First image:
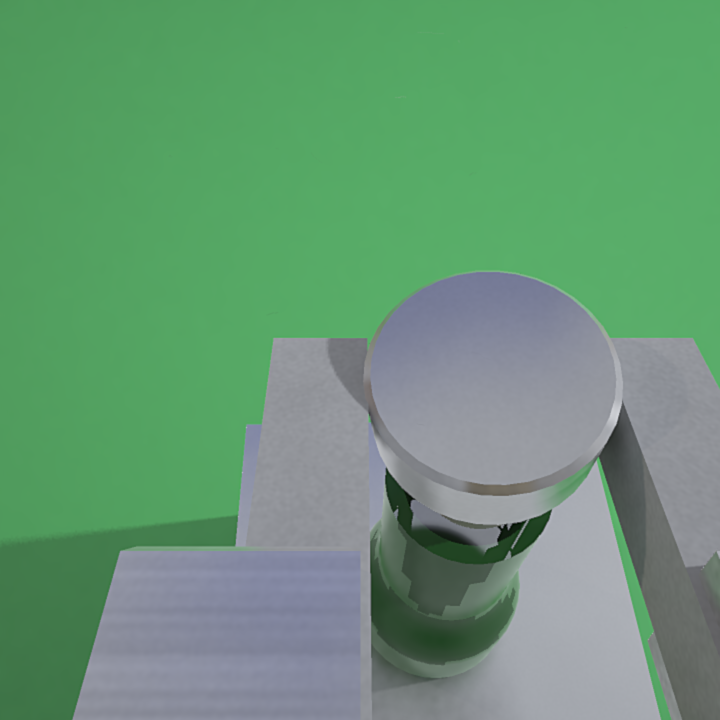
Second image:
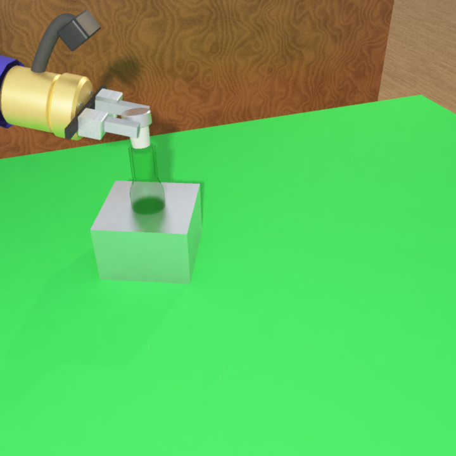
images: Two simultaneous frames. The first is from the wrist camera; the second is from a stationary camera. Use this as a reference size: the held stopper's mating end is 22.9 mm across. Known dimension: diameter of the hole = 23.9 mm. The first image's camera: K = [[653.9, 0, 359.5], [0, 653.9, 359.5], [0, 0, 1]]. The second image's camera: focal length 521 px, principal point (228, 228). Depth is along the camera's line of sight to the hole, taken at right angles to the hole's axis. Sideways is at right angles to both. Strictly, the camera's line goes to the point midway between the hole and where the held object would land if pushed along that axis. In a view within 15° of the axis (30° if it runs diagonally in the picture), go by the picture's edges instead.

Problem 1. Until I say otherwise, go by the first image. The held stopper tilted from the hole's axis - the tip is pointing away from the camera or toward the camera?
away
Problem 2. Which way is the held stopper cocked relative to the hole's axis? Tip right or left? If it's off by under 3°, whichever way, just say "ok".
right
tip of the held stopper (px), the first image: (476, 473)
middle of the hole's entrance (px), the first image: (469, 480)
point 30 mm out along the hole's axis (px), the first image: (498, 392)
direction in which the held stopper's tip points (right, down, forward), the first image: [0.11, 0.49, 0.87]
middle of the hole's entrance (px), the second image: (141, 147)
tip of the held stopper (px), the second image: (141, 145)
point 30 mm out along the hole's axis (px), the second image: (139, 122)
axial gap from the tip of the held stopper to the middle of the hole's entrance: 3.2 mm
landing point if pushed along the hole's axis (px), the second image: (141, 148)
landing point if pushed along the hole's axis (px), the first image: (474, 480)
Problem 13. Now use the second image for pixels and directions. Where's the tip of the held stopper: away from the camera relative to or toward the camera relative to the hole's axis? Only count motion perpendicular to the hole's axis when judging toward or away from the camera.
toward
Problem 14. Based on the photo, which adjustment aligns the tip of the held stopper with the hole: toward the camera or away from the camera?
away
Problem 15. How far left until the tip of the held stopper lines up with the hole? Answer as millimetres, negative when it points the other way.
-0.3
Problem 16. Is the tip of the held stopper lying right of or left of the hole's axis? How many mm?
left, 0.3 mm
